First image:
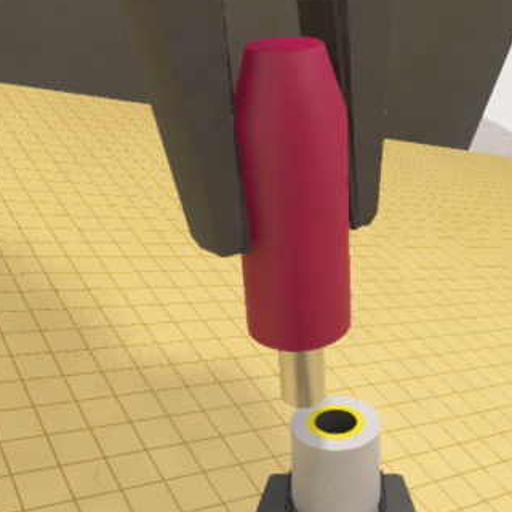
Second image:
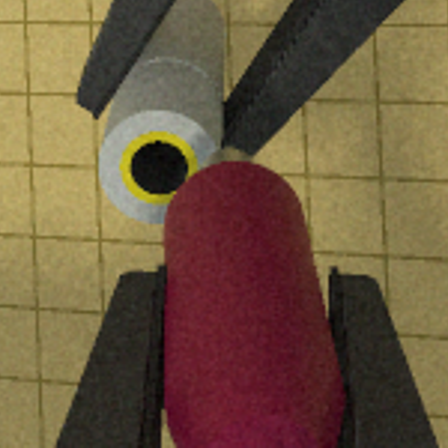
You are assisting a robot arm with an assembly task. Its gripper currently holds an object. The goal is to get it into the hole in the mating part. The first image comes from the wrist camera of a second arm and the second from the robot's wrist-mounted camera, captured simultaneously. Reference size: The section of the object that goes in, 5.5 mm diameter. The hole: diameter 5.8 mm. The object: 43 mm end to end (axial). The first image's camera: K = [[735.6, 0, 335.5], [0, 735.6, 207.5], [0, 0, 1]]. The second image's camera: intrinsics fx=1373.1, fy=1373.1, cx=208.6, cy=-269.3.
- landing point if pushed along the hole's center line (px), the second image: (229, 133)
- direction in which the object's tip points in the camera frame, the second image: [-0.04, -0.11, 0.99]
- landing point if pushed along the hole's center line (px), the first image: (304, 454)
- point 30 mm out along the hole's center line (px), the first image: (335, 210)
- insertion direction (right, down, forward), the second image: [0.03, -0.17, 0.99]
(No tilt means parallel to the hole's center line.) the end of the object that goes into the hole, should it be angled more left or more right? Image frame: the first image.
left
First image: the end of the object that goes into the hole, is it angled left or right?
right
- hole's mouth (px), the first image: (335, 421)
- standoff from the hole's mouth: 8.0 mm
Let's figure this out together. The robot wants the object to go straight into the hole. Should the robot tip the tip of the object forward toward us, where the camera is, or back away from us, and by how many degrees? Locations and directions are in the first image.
Forward toward us, 5 degrees.
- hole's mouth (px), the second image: (159, 167)
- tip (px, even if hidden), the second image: (228, 172)
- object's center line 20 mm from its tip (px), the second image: (240, 283)
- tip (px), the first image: (303, 399)
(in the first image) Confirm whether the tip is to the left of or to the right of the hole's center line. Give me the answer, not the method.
left
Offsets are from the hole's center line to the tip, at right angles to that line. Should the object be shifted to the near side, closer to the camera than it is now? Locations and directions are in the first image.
No
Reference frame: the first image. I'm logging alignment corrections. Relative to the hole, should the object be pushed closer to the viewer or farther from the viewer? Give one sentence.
It should be pushed farther from the viewer.
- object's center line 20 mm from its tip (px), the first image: (295, 252)
